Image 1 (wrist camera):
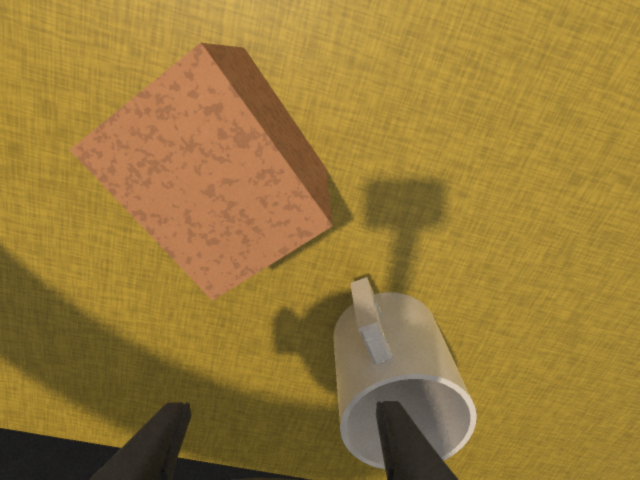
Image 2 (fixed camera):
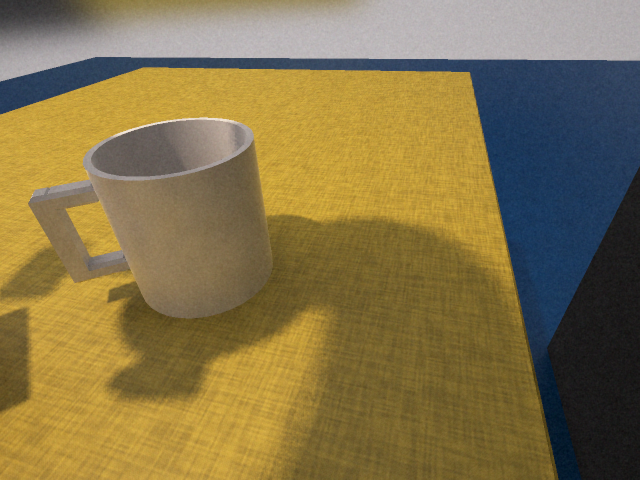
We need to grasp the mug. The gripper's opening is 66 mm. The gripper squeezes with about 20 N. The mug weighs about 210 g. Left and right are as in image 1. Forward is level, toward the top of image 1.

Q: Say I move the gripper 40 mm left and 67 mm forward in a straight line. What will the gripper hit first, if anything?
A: Nothing
